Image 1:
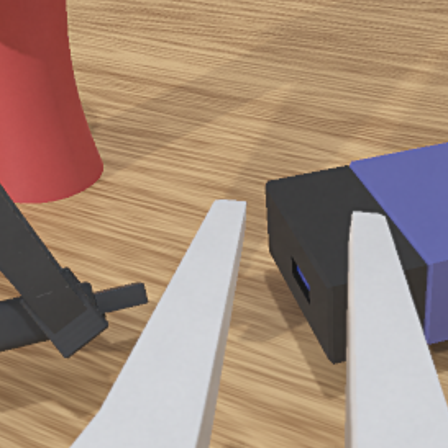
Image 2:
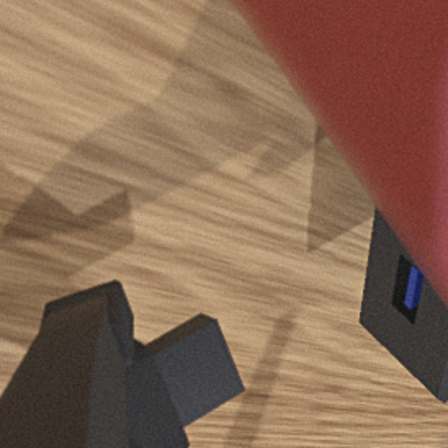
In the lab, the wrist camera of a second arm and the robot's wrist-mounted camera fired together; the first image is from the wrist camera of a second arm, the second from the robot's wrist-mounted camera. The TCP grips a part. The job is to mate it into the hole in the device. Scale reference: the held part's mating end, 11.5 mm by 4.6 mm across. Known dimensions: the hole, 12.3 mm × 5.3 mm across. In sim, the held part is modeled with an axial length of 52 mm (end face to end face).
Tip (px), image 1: (143, 292)
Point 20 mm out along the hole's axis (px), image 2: (303, 350)
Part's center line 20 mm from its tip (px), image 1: (53, 313)
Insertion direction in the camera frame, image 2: [0.85, -0.43, 0.31]
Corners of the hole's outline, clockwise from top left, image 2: (399, 252), (424, 274), (414, 325), (390, 304)
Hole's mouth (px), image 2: (407, 289)
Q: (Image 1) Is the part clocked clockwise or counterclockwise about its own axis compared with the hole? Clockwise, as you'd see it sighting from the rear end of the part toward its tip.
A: Counterclockwise
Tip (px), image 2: (224, 350)
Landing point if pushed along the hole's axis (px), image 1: (287, 260)
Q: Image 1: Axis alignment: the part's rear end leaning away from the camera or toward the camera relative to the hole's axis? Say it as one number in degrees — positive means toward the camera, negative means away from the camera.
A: 1
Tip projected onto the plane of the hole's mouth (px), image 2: (410, 244)
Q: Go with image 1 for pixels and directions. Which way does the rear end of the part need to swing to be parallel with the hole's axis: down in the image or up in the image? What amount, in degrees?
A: Up, 1°
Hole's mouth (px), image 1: (300, 280)
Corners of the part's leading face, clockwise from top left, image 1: (139, 281), (144, 282), (148, 303), (143, 300)
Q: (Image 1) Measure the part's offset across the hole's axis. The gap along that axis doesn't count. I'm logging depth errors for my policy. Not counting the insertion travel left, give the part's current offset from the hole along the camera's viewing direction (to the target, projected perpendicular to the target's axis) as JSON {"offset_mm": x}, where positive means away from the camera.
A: {"offset_mm": 8}
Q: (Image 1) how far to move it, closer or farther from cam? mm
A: closer, 8 mm
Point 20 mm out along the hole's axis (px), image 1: (213, 299)
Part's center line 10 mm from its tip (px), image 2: (163, 386)
